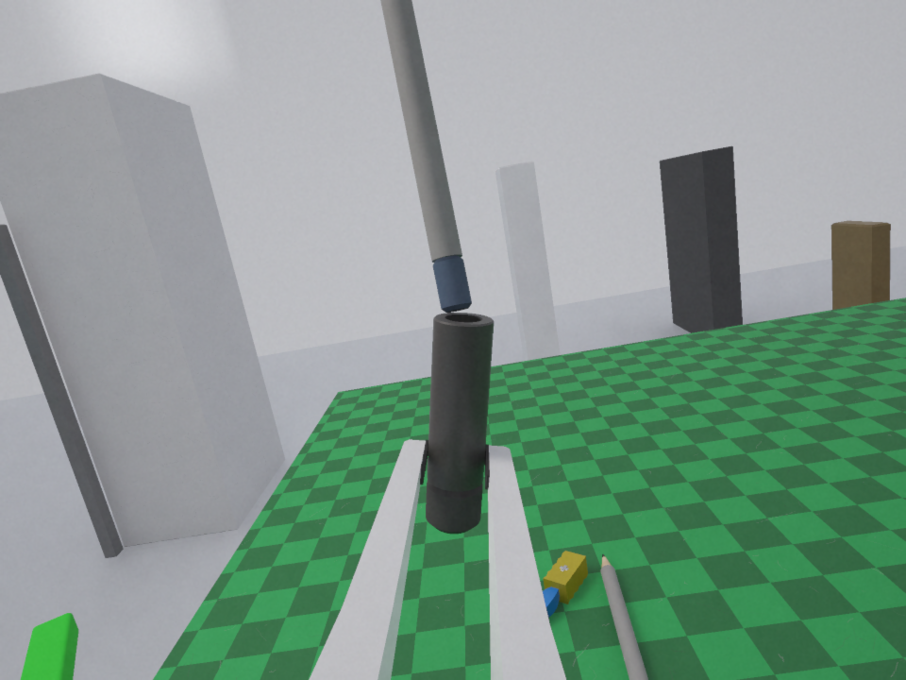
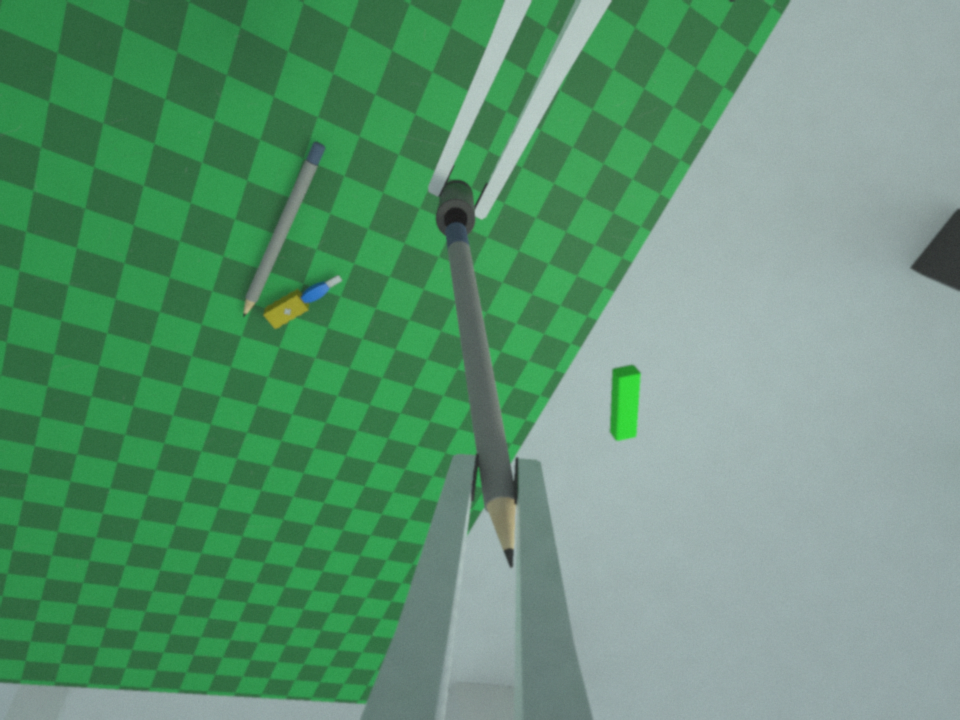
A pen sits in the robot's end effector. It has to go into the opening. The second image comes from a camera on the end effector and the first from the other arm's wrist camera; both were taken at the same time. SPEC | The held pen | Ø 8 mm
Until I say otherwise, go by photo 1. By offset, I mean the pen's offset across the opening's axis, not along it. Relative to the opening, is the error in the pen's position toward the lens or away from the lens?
Away from the lens
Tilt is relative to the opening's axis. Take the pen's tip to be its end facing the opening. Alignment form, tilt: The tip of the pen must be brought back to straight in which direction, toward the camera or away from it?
The tip must be brought back 16° away from the camera.
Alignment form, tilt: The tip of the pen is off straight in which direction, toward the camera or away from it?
The tip is off straight by 16° toward the camera.
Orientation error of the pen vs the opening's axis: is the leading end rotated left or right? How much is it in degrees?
Right, 14°
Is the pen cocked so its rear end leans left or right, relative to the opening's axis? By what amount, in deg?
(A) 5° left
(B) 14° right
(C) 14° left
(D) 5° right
C
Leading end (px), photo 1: [457, 310]
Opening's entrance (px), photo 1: [463, 318]
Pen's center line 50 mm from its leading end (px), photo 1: [419, 118]
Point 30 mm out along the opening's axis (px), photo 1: [470, 192]
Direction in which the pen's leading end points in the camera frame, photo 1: [0.19, 0.98, -0.04]
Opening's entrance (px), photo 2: [455, 219]
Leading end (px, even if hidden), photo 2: [455, 230]
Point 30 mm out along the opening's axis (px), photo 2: [454, 237]
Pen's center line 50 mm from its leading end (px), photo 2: [470, 317]
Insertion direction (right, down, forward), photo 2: [-0.03, -0.41, 0.91]
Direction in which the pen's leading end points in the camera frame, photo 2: [-0.12, -0.70, 0.70]
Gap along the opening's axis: 1.2 mm
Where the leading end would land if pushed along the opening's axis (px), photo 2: [455, 229]
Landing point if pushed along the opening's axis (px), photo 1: [457, 315]
